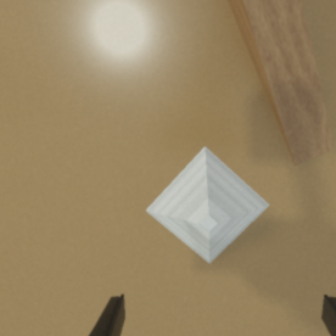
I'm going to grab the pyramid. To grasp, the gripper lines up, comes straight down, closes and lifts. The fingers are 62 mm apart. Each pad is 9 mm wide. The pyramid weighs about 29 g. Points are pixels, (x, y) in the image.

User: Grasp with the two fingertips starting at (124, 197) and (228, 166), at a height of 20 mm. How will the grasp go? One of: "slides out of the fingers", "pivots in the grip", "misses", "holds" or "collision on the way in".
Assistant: misses
